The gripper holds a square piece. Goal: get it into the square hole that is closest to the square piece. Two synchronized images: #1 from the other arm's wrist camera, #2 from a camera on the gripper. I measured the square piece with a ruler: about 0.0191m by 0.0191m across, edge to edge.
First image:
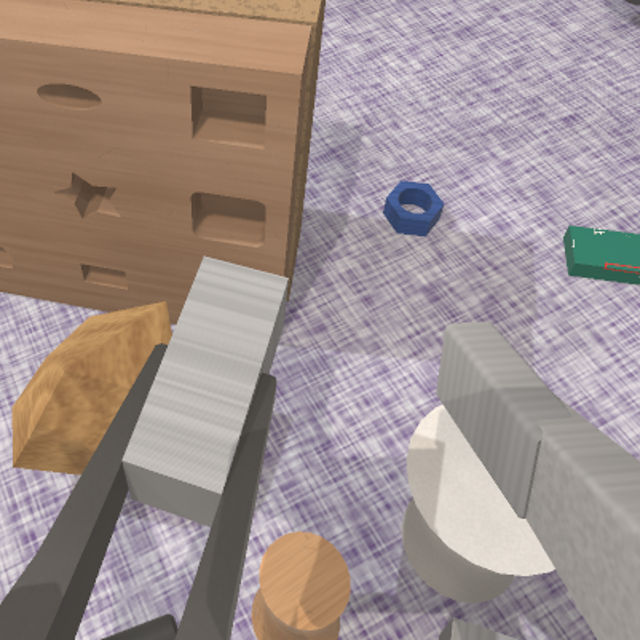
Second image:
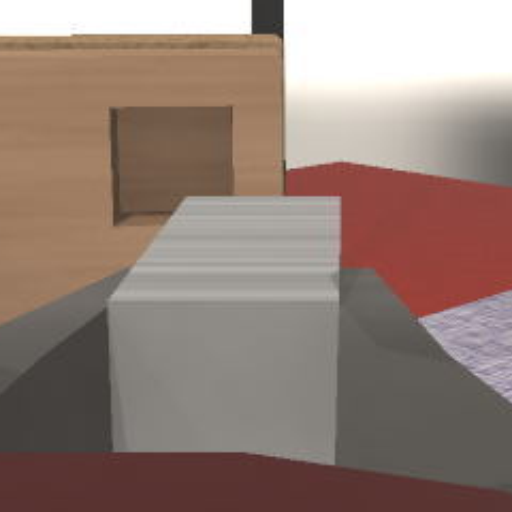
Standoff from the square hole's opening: 48.0 mm
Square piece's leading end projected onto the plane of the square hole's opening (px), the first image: (277, 141)
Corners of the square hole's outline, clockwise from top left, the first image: (190, 85), (266, 95), (264, 149), (192, 139)
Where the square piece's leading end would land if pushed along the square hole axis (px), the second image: (254, 200)
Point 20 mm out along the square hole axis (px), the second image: (166, 187)

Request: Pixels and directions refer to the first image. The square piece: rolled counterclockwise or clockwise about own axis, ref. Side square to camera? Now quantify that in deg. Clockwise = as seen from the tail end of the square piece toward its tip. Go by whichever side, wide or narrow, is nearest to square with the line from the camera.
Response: Counterclockwise, 9.6°
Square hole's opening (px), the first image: (228, 118)
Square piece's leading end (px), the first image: (244, 291)
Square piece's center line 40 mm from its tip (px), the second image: (234, 378)
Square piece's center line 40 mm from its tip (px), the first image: (187, 456)

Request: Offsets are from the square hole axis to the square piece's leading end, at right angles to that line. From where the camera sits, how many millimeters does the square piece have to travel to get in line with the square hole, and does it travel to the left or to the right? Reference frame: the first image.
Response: 14.0 mm, to the left

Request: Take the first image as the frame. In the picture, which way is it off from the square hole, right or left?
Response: right

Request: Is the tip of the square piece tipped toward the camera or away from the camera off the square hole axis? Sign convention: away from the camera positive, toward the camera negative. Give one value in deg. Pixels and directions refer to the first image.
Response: -0.7
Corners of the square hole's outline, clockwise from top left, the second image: (109, 107), (232, 106), (234, 224), (113, 226)
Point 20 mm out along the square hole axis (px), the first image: (212, 174)
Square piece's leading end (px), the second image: (264, 271)

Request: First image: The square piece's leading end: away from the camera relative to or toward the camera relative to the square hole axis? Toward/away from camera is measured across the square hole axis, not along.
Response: Away
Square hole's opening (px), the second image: (172, 166)

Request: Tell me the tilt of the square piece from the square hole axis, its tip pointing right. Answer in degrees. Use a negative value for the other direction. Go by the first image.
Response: 5.8

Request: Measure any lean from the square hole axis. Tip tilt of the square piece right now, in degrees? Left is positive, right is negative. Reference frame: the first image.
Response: -5.8°
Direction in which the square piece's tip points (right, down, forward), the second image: [0.00, -0.17, 0.98]

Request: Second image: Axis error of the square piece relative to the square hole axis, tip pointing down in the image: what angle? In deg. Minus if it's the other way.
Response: 0.2

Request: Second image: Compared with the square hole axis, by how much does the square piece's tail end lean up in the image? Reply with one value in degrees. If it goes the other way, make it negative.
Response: 0.2

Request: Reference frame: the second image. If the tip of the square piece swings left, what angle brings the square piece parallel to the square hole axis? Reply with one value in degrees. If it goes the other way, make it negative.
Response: 5.8

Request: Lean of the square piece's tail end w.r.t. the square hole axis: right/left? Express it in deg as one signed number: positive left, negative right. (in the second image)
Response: 5.8
